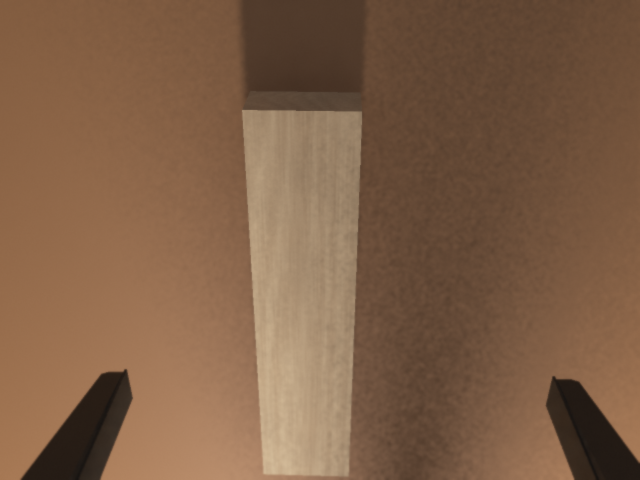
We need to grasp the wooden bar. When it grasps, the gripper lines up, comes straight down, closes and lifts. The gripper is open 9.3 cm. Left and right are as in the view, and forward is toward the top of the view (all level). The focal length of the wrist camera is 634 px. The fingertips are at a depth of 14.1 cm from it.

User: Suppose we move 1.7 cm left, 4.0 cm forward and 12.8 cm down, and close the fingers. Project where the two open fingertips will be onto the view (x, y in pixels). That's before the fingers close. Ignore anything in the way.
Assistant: (169, 59) and (422, 59)

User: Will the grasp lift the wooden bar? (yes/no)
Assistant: no

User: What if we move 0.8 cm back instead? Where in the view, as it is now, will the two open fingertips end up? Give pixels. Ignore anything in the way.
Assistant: (135, 410) and (542, 418)

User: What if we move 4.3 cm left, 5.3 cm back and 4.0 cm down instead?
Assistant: (57, 419) and (345, 424)

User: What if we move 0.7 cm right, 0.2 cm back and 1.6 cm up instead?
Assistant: (144, 444) and (606, 453)

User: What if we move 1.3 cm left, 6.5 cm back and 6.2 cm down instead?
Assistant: (171, 399) and (430, 404)

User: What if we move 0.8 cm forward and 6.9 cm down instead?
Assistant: (190, 212) and (490, 214)

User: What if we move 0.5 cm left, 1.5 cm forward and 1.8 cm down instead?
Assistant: (121, 285) and (516, 290)

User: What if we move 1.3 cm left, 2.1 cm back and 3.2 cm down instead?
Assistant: (129, 360) and (458, 366)
